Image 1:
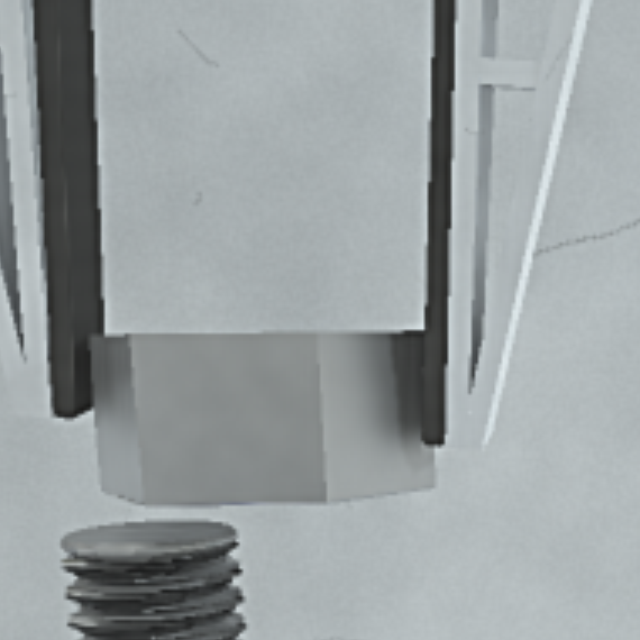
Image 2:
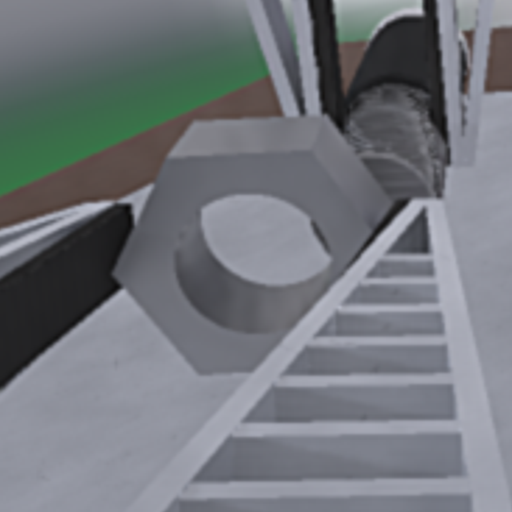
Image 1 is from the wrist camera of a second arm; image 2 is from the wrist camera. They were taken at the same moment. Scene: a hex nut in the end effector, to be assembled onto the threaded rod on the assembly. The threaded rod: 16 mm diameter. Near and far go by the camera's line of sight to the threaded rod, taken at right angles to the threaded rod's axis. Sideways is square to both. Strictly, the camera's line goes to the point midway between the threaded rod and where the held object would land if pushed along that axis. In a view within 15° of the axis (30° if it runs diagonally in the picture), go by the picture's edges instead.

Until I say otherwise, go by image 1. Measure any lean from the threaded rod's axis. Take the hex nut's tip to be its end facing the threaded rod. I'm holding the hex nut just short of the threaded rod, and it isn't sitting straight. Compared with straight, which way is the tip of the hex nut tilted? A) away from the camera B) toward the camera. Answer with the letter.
B
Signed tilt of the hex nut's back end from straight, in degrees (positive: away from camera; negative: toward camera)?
+2°
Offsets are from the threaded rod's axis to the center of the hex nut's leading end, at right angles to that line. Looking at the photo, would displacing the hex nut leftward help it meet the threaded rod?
Yes
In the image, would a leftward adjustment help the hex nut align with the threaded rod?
Yes
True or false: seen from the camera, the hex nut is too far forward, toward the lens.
True
